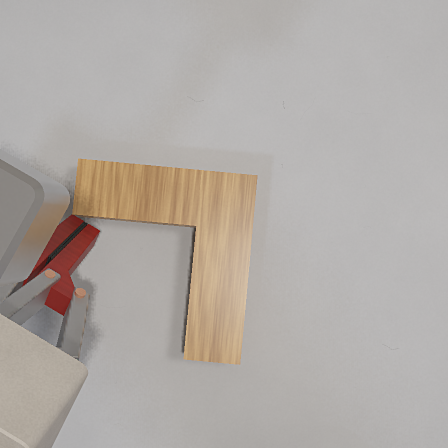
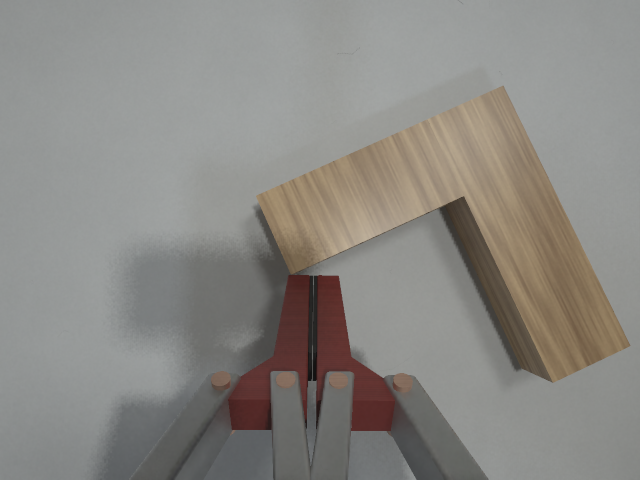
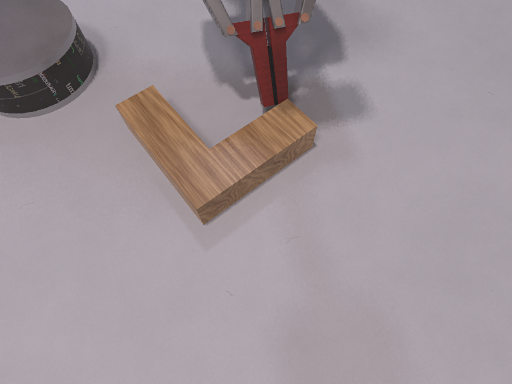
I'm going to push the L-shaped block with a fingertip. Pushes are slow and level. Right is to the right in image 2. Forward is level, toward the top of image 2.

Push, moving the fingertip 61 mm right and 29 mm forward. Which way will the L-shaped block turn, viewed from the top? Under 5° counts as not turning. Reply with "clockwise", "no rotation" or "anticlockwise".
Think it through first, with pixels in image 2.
The push goes from [313, 288] to [499, 200].
In image 2, it goes mostly right.
The center of mass is at [451, 221].
The push's line passes through the center of mass.
Pushing right, through the center of mass, slides it with almost no turn.
Answer: no rotation
